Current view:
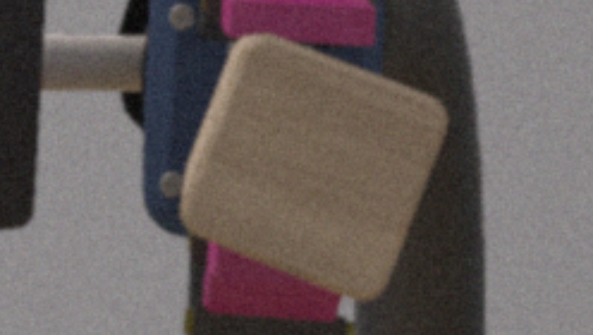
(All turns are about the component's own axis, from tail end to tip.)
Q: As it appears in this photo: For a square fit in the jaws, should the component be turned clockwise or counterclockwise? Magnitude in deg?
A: Counterclockwise, 17.8°

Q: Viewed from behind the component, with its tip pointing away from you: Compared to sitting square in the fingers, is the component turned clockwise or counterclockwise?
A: Counterclockwise
